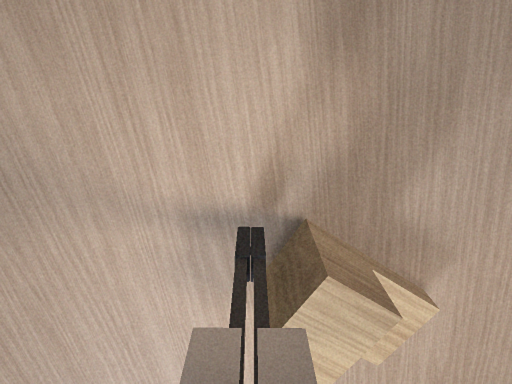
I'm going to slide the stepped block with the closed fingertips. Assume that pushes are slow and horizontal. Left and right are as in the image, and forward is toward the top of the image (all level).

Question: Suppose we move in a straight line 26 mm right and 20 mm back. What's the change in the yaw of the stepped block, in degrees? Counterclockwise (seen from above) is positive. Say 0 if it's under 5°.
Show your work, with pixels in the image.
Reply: The push goes from (250, 238) to (296, 269).
In the image, it goes mostly right.
The center of mass is at (333, 302). Projected to the push's height, it's at (328, 290).
The push's line passes through the center of mass.
Pushing right, through the center of mass, slides it with almost no turn.
Answer: 0
